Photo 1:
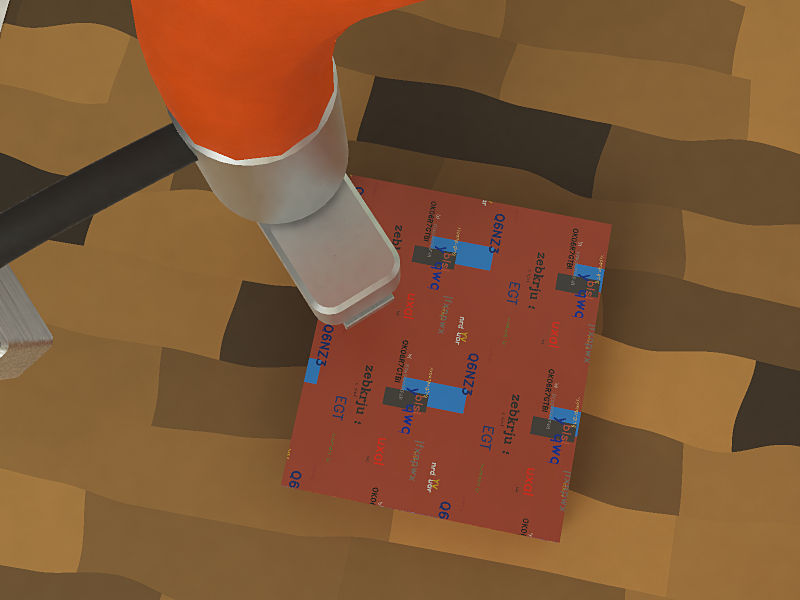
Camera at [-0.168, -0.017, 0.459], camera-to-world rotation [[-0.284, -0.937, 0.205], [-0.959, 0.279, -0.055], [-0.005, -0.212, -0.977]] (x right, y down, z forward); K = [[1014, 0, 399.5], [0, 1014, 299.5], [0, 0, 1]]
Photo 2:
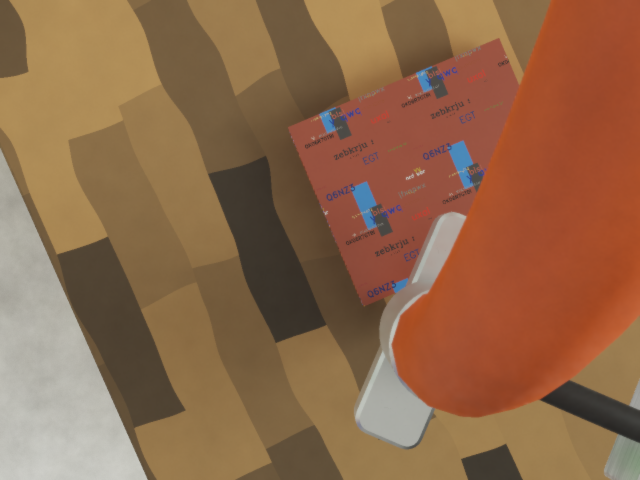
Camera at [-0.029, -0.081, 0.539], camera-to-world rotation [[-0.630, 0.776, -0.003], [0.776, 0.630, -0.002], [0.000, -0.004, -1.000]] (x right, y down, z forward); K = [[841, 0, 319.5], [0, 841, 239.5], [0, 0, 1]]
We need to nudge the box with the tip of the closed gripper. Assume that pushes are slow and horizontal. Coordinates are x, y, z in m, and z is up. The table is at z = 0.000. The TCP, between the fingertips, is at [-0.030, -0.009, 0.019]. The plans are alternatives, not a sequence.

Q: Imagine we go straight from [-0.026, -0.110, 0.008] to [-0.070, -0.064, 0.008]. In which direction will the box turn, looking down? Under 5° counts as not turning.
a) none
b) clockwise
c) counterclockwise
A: c

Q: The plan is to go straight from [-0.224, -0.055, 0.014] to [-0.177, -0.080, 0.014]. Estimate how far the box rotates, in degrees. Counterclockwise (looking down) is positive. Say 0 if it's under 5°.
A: 12

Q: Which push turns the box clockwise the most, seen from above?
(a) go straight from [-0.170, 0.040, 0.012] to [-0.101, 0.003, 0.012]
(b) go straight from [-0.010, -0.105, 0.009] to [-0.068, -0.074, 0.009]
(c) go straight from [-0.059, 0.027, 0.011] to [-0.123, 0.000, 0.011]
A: (a)

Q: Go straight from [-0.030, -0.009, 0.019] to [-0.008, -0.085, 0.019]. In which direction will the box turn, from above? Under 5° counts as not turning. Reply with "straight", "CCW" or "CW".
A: CW
